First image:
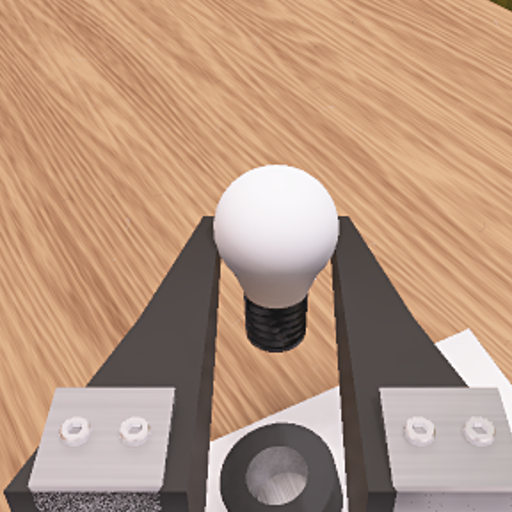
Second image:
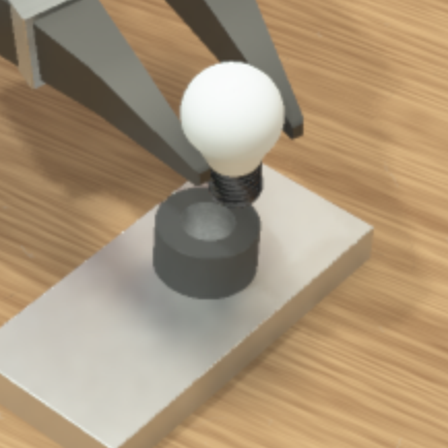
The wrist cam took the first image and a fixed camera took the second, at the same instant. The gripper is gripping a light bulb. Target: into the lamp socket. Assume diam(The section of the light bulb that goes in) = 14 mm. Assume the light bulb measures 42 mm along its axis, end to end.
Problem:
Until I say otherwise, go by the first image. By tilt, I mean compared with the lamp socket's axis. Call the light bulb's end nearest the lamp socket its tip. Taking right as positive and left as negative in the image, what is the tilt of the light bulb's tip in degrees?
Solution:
-12°
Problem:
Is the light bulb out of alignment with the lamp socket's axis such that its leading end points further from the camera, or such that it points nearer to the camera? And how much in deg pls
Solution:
Nearer, 5°
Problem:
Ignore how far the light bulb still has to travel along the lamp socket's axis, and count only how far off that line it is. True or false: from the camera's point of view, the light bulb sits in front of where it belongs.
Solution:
False
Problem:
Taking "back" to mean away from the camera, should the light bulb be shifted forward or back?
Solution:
forward
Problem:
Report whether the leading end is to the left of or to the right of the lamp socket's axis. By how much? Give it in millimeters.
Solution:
Right, 10.2 mm
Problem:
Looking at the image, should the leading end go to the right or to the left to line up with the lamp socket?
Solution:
Left
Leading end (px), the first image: (275, 331)
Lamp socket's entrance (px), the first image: (276, 474)
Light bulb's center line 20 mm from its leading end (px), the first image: (276, 264)
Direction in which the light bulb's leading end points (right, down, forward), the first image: [0.00, 0.77, 0.64]
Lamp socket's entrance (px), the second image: (207, 221)
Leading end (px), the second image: (235, 187)
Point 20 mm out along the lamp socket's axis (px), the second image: (211, 164)
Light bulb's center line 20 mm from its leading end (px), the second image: (233, 138)
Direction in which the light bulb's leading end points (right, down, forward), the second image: [0.10, 0.67, 0.73]
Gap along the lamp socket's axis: 29.8 mm
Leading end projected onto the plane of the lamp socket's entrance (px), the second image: (228, 273)
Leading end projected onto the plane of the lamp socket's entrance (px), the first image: (296, 401)
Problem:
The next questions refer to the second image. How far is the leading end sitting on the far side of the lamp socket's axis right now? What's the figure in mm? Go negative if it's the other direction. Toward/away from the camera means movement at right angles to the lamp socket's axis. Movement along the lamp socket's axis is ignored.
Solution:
-19.0
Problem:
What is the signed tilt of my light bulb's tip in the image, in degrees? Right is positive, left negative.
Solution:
4°
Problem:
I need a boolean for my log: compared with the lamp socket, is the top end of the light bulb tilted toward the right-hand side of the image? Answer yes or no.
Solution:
no
